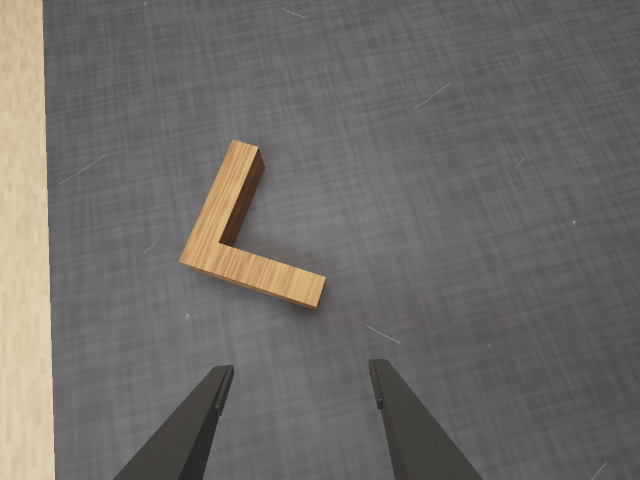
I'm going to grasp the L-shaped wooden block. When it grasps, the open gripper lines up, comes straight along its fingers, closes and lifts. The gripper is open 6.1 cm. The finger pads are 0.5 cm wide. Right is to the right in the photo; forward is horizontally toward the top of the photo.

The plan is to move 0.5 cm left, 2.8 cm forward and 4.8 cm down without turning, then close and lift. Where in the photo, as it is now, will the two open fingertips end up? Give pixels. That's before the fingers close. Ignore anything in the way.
[248, 313] and [348, 309]

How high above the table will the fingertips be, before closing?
1.9 cm

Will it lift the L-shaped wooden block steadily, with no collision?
No.
